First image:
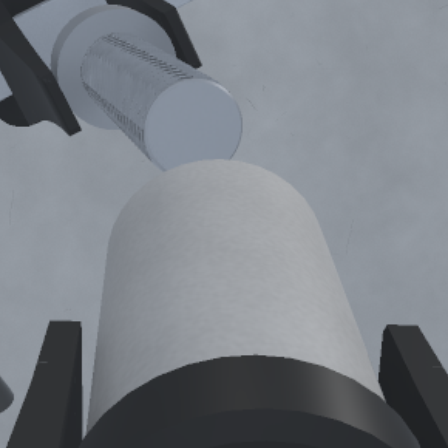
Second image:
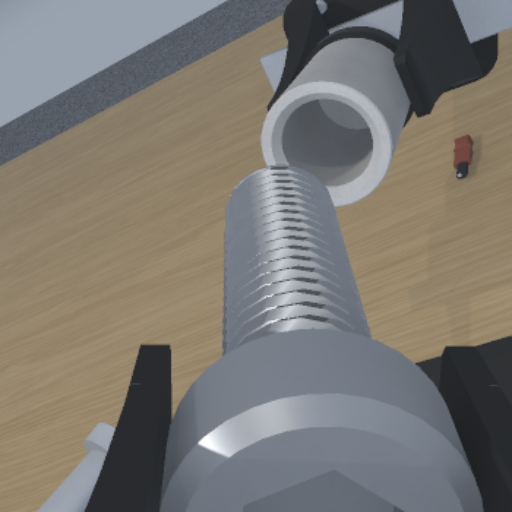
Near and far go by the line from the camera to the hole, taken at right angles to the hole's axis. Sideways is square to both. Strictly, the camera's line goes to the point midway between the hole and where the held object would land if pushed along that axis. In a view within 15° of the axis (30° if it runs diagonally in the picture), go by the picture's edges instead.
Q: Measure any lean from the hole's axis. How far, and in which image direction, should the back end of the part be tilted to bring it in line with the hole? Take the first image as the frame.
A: 15.5° to the right
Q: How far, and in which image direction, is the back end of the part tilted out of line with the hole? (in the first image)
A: 15.5° to the left
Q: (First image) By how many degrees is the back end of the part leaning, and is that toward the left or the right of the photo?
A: 15.5°, toward the left.
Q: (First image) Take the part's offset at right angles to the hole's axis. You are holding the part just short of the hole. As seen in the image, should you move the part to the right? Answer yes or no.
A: Yes
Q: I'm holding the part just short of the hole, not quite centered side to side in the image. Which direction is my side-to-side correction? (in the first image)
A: Rightward.
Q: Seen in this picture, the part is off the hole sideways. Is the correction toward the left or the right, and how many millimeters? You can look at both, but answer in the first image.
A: Toward the right, 1.0 mm
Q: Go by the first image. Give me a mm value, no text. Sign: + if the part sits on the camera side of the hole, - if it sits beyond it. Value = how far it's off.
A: 2.7
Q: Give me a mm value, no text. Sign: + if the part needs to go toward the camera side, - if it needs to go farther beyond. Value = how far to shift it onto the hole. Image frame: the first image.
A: -2.7
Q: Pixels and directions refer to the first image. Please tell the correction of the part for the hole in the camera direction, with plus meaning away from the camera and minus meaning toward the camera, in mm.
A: +2.7 mm
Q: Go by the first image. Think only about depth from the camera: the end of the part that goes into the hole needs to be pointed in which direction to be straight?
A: Away from the camera
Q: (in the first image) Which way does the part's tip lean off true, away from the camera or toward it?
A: Toward
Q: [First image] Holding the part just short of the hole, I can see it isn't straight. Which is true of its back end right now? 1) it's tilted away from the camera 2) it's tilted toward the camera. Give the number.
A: 1
